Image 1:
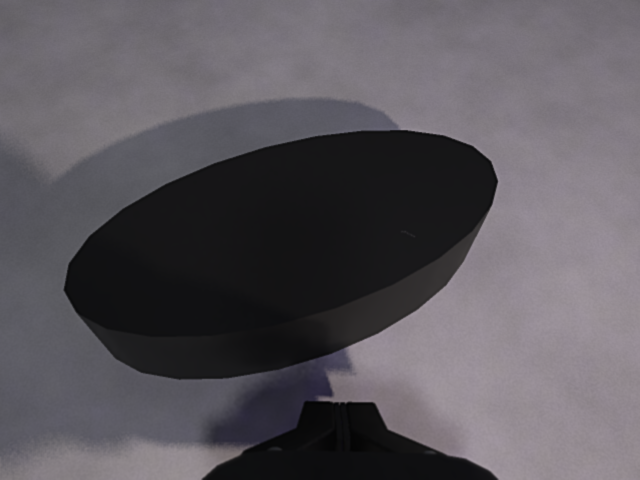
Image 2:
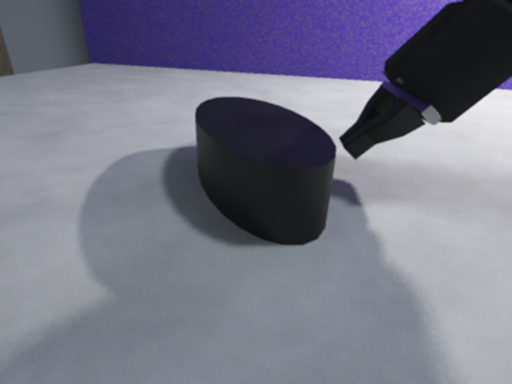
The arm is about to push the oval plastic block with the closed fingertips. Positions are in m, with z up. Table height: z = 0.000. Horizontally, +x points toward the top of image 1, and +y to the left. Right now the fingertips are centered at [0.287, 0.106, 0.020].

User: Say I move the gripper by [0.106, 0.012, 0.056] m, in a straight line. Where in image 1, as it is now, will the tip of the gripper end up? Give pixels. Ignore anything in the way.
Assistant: [307, 52]

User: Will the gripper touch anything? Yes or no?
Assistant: Yes

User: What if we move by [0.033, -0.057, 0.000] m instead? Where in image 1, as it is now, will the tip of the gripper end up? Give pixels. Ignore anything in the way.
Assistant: [498, 324]

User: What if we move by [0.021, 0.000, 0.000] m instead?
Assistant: [338, 357]

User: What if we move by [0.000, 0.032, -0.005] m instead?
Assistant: [237, 422]

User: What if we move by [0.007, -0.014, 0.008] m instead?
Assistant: [384, 391]
